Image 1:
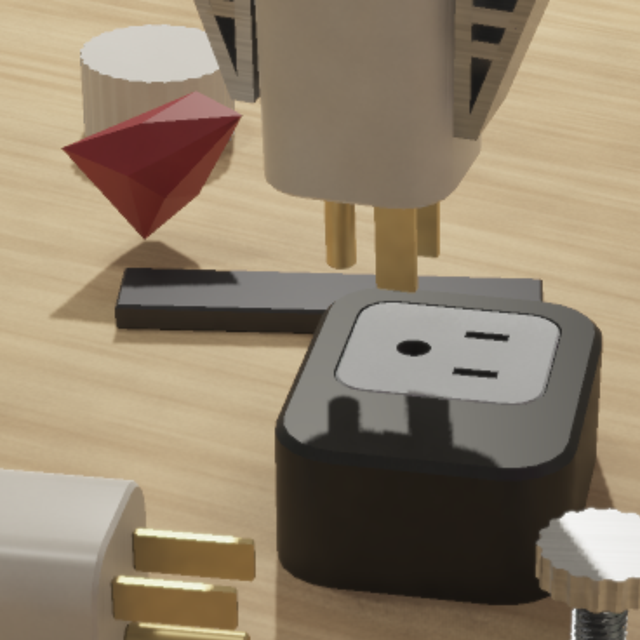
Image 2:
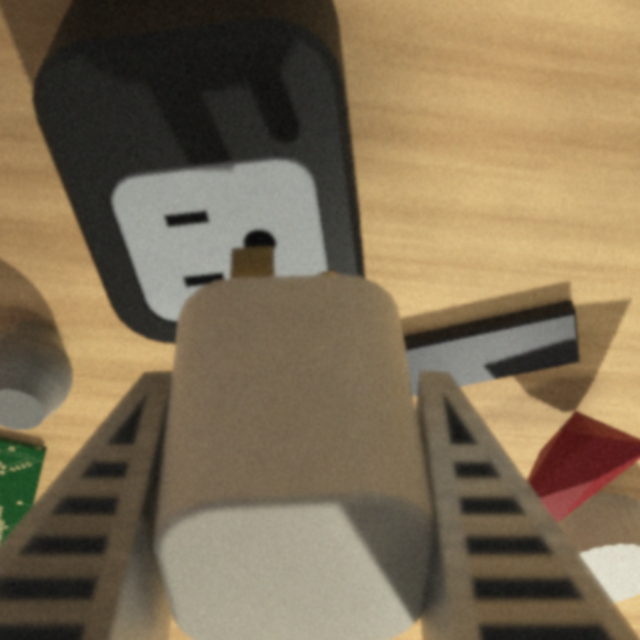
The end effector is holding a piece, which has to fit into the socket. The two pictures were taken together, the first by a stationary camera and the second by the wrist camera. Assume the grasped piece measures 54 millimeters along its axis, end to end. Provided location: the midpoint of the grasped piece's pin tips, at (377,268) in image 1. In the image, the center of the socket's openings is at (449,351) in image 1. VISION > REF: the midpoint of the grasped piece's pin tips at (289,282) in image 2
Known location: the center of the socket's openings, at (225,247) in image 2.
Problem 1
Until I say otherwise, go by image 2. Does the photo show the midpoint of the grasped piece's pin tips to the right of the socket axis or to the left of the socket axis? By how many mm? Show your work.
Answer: Tip at (289,282), socket at (225,247)
Gap along the axis ≈ 14.6 mm
Pushed straight in, it lands at (289,227)
Its miss has a component of 63.2 px to the right
Scale that way ≈ 5.97 px/mm
Offset = 63.2 / 5.97 = 10.6 mm
Answer: right, 10.6 mm

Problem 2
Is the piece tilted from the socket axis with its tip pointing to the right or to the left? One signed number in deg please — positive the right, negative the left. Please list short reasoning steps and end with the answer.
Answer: Tip at (289,282)
50 mm back along its center line: (297,553)
If it were straight, that would be at (284,555)
The difference has a component of 12.6 px to the right
At about 8.71 px/mm, that's 12.6 / 8.71 = 1.4 mm
Its rear end leans asin(1.4 / 50) = 2° that way, so its tip points to the left
Answer: -2

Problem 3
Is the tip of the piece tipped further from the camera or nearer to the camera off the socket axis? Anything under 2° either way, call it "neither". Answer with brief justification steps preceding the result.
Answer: If it were straight, the piece would be seen about 38° from end-on
It's seen about 38° from end-on
Its rear end leans 38 - 38 = 0°
Answer: neither

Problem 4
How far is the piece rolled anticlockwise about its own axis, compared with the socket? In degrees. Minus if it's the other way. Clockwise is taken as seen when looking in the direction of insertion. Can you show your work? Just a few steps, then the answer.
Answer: Across its tip, its midline runs from (236,284) to (341,280)
Matched to the socket, that would run from (237,289) to (341,275)
So it's rolled about 7° clockwise
Answer: -7

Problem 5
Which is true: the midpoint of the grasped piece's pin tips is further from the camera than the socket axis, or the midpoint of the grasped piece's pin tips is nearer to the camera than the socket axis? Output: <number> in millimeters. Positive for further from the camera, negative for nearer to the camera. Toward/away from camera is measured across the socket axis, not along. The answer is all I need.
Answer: -4.9

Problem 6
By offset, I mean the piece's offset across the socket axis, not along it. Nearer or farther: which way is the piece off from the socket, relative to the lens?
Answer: Nearer
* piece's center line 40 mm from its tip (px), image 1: (370,25)
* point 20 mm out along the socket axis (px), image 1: (452,238)
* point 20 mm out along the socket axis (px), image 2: (217,324)
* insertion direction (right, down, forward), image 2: [-0.03, -0.73, 0.68]
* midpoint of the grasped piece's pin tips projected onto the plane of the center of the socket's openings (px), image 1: (377,351)

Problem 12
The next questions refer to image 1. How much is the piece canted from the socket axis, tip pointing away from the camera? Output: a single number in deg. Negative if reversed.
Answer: 0

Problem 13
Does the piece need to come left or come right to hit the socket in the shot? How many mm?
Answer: Right, 11.6 mm

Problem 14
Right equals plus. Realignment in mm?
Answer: 11.6 mm
